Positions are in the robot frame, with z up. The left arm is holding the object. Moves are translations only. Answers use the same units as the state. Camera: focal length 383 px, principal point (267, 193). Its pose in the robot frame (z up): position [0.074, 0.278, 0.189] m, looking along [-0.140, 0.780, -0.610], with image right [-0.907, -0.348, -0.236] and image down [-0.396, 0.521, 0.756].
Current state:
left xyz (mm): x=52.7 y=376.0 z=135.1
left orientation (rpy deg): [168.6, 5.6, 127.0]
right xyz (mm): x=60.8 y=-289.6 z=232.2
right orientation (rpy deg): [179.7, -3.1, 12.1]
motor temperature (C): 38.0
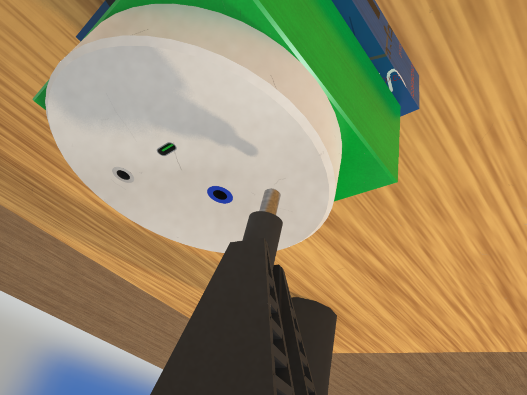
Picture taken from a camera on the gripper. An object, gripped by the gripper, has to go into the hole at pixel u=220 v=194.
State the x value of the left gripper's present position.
52.7 mm
